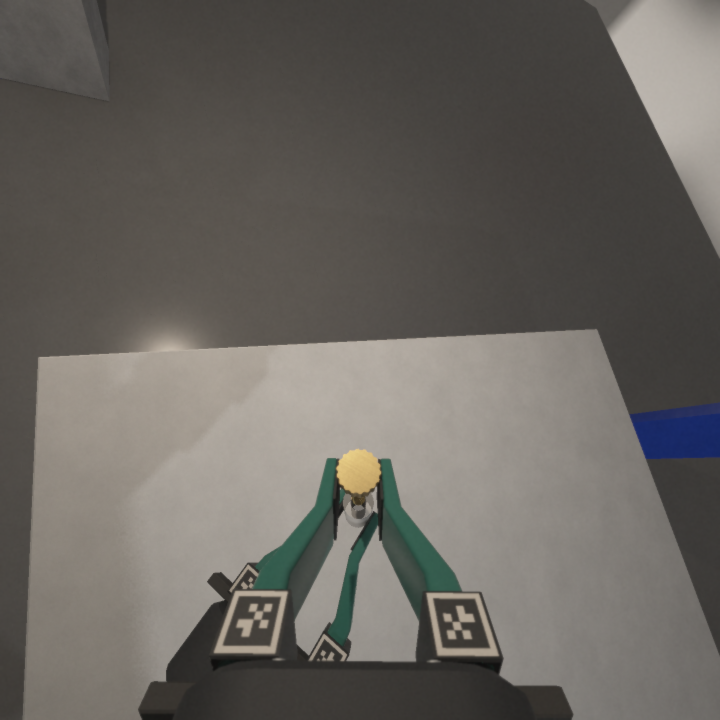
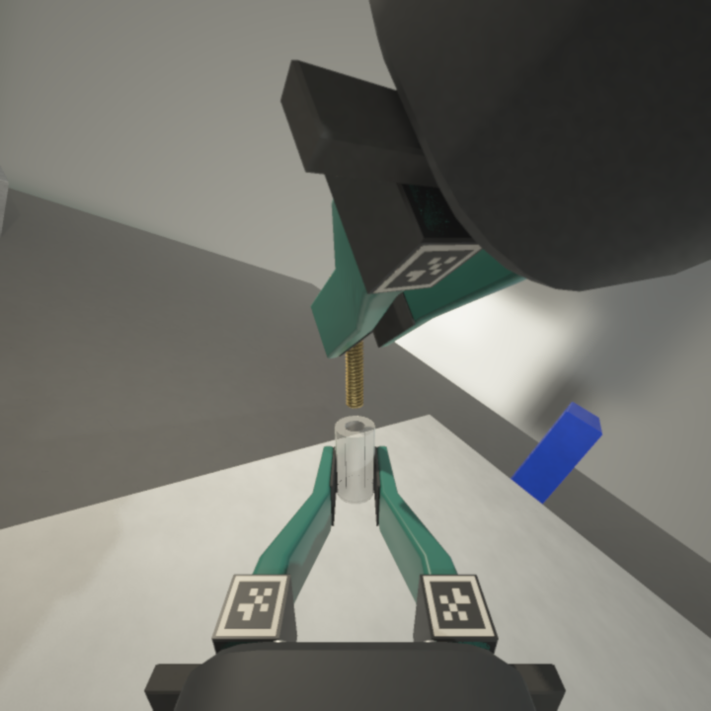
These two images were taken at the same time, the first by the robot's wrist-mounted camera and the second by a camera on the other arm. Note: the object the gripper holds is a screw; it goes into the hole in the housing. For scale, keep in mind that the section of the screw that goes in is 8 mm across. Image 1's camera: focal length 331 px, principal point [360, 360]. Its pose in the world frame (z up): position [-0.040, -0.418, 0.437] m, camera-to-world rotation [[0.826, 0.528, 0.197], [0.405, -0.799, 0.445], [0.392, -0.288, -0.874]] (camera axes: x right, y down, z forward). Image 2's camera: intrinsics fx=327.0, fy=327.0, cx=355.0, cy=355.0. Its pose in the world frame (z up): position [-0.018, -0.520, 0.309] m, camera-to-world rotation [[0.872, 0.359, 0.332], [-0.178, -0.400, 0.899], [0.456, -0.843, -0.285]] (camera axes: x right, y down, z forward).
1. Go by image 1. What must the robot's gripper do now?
It's lined up and straight, so slide it straight in.
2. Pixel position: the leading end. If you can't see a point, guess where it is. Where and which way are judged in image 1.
[358, 498]
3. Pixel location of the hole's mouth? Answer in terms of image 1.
[358, 502]
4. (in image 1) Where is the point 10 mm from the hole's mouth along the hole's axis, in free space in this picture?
[358, 498]
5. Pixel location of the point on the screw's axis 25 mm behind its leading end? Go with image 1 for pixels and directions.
[358, 487]
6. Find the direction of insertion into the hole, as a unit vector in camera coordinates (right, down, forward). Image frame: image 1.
[-0.01, 0.56, 0.83]
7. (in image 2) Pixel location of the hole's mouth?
[354, 426]
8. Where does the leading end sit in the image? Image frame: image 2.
[354, 404]
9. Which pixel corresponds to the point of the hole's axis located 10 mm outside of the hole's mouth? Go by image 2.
[354, 406]
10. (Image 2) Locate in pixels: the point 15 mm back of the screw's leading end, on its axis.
[354, 373]
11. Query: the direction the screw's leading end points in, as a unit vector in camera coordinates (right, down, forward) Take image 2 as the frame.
[0.01, 0.94, 0.33]
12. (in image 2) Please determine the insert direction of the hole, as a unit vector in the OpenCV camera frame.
[0.01, 0.94, 0.33]
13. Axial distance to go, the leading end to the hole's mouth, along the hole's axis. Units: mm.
11 mm
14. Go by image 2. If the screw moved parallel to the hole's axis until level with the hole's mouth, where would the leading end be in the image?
[354, 426]
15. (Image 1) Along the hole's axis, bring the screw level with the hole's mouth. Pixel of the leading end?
[358, 502]
